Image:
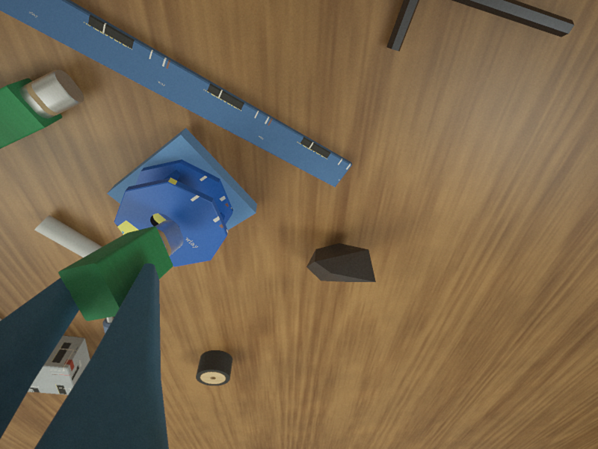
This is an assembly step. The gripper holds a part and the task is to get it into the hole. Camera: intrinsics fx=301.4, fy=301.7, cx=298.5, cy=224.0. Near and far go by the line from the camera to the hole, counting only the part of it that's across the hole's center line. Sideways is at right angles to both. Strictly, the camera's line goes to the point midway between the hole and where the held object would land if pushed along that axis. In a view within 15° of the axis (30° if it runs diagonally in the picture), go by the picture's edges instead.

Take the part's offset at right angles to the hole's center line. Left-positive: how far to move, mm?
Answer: 5 mm
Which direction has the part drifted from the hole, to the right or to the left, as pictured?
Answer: It has drifted to the right.
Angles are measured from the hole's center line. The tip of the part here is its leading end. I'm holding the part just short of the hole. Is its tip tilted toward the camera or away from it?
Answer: Away from the camera.
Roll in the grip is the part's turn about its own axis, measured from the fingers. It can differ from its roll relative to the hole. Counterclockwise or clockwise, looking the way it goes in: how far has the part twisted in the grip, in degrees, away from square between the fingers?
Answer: counterclockwise, 18 degrees
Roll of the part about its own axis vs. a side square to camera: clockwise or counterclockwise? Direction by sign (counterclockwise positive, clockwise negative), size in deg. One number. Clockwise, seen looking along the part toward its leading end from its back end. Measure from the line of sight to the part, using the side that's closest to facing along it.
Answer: -20
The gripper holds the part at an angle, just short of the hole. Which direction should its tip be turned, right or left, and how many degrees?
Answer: Left, 17 degrees
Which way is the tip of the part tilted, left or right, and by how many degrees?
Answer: Right, 17 degrees
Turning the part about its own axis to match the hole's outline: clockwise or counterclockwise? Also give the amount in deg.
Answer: counterclockwise, 18 deg
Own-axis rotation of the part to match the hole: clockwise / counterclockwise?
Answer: counterclockwise
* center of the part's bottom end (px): (172, 233)
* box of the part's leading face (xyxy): [161, 220, 183, 246]
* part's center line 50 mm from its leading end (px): (96, 289)
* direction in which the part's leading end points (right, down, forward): [0.11, -0.34, 0.93]
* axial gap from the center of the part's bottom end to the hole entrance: 6 mm
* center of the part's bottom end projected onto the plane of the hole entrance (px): (176, 225)
